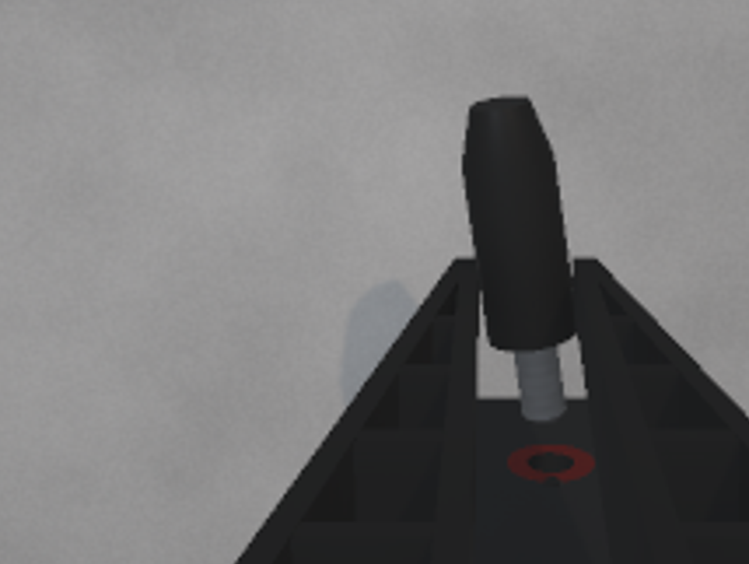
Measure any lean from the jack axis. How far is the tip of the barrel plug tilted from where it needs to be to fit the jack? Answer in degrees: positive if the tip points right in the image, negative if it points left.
+8.1°

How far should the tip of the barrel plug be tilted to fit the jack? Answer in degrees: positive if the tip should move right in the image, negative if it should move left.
-8.1°

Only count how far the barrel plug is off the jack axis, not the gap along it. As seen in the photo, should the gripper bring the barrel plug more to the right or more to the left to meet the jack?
It should bring it more to the right.
